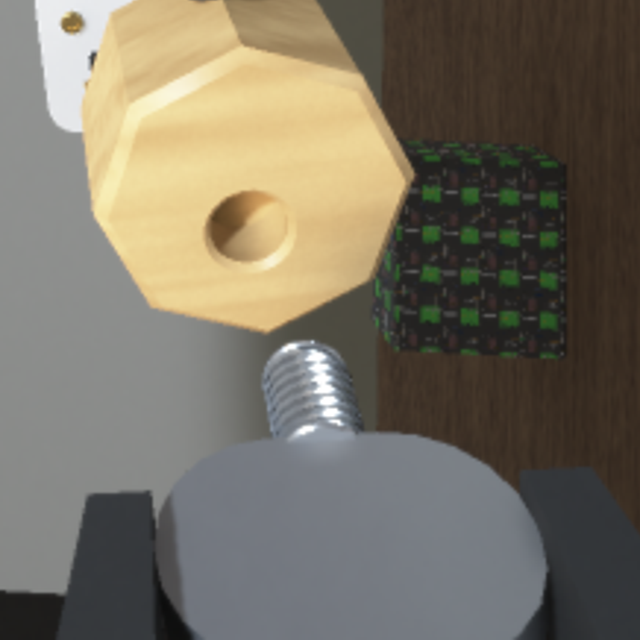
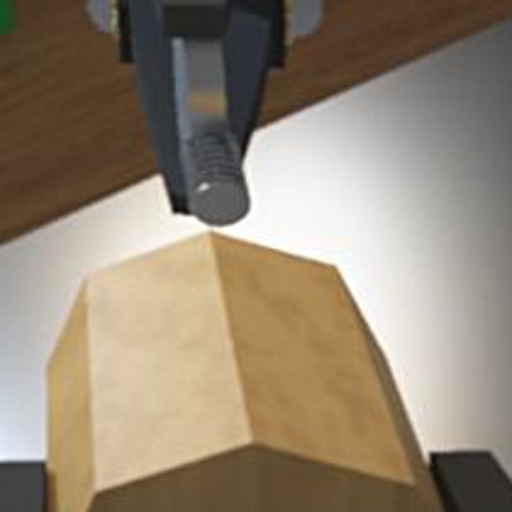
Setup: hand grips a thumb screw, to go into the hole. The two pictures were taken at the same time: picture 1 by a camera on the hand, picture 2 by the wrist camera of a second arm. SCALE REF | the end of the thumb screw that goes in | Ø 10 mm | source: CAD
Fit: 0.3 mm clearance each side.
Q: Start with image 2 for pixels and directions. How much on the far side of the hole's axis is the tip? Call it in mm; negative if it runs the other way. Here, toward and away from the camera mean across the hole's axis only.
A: 1.1
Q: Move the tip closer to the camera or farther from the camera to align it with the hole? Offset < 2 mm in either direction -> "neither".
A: neither
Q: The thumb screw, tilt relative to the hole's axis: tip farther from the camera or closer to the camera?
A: Farther
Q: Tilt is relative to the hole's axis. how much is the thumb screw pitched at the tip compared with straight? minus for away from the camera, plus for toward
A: -5°
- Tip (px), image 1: x=305, y=375
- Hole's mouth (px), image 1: x=250, y=231
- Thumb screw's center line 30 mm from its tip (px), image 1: x=357, y=621
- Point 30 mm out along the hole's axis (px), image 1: x=305, y=397
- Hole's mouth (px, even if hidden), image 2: x=246, y=342
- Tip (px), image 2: x=221, y=207
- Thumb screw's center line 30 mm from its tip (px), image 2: x=195, y=79
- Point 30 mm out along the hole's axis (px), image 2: x=212, y=184
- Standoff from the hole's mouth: 25.9 mm
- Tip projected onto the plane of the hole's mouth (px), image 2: x=253, y=347
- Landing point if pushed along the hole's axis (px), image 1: x=258, y=236
